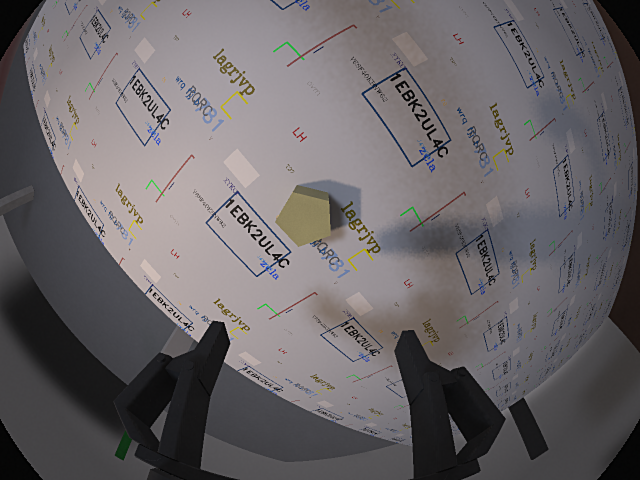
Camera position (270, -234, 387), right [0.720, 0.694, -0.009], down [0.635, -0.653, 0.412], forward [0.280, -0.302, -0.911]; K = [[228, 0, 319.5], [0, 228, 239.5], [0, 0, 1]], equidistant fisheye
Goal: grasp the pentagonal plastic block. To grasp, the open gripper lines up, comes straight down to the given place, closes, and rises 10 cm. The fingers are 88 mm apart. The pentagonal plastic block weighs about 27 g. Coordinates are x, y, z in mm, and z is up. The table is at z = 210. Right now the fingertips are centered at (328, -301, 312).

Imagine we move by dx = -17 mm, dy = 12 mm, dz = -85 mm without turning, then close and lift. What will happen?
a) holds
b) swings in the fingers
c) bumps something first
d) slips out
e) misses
a

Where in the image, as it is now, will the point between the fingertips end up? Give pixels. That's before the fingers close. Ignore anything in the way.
(311, 235)

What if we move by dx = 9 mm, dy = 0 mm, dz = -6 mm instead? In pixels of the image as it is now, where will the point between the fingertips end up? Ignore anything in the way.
(325, 341)

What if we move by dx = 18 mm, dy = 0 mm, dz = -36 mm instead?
(335, 312)

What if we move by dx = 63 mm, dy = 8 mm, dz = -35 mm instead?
(384, 337)

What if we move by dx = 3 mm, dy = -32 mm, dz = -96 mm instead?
(294, 278)

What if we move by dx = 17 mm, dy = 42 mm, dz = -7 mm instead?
(397, 302)

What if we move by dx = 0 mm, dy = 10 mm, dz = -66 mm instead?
(325, 262)

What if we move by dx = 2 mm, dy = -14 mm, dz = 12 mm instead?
(295, 373)

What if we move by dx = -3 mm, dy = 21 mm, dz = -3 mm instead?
(338, 313)
